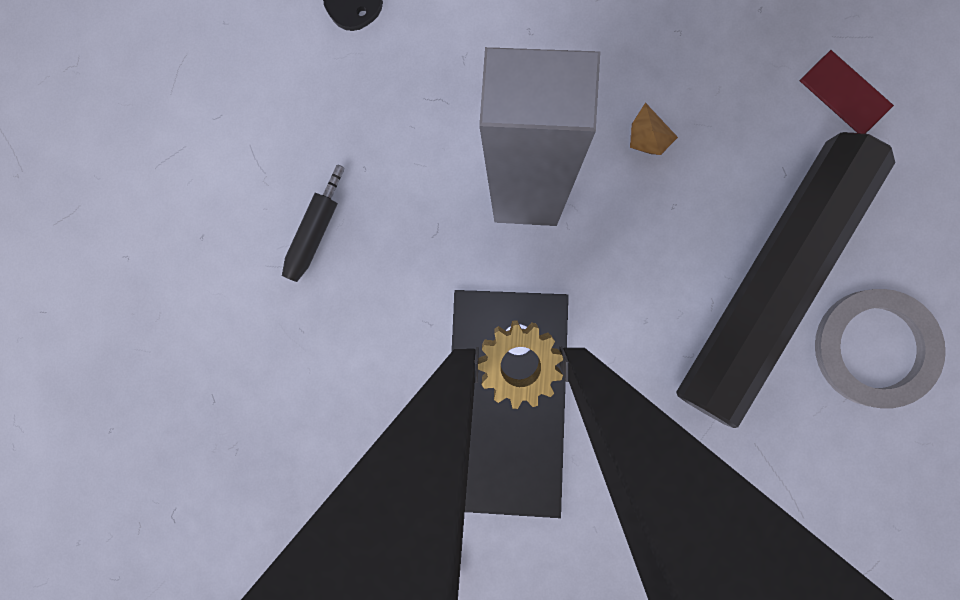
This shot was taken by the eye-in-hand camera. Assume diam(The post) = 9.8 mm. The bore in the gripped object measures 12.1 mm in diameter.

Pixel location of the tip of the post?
(518, 339)
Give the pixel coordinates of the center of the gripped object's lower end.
(519, 360)
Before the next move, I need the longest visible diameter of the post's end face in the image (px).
31 px
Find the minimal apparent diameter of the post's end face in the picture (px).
30 px
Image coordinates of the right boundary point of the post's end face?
(533, 339)
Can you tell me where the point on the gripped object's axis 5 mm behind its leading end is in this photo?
(519, 363)
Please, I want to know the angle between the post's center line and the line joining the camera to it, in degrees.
0.9°
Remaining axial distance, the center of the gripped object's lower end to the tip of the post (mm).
Can't tell exactly when looking along the axis: about 0 to 14 mm. A side view would help.
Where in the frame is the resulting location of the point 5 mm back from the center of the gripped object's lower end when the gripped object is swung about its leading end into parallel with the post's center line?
(519, 361)
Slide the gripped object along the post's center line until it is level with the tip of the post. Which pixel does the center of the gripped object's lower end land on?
(519, 359)
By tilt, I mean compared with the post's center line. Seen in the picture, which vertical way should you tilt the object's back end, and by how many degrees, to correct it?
Up, 9.5°
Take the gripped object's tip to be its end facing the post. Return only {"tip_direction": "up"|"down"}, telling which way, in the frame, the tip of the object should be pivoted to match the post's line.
{"tip_direction": "down"}
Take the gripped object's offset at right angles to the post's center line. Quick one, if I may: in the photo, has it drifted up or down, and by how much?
Down, 6.5 mm
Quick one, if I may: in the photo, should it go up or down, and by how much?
Up, 6.5 mm
